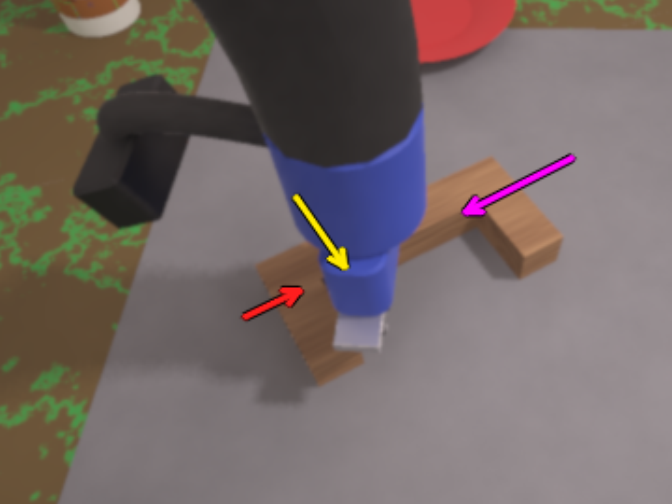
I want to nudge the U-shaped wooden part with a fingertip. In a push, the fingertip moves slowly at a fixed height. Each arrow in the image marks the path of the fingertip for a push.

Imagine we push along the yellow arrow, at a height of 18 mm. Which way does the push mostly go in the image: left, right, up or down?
down

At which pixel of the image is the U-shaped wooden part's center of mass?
(404, 251)

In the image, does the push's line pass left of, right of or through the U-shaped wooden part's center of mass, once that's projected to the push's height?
Left of it

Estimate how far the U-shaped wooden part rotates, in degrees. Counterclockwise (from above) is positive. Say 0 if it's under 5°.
20
